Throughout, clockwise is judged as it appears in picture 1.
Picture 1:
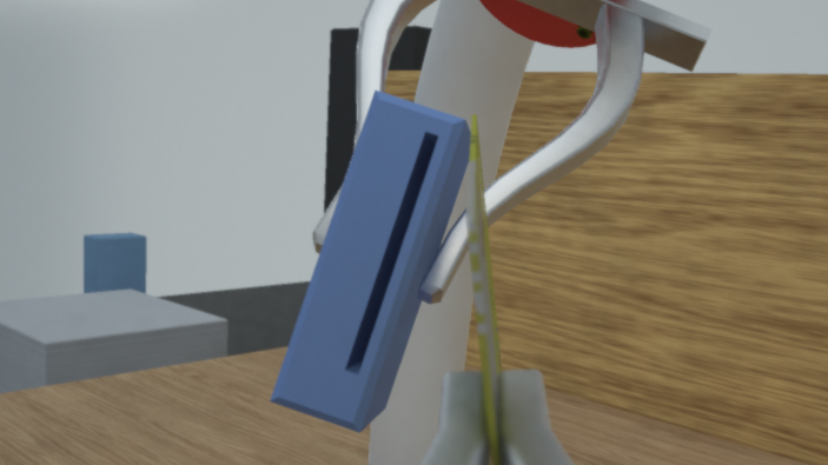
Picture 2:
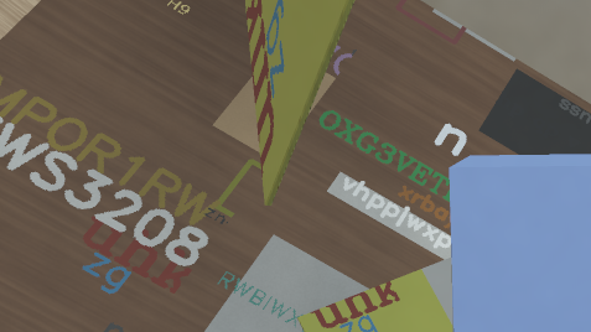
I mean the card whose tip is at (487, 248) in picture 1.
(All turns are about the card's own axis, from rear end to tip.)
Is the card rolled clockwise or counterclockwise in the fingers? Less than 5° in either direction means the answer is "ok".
ok
